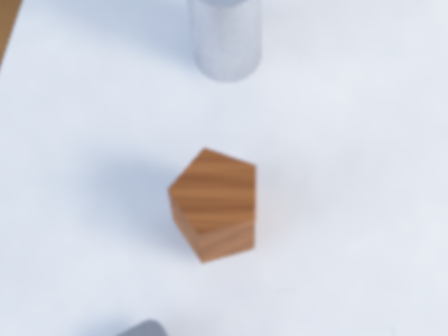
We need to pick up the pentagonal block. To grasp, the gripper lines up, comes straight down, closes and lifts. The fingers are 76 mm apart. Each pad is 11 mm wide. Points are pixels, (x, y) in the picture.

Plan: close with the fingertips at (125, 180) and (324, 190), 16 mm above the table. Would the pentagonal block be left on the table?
No.
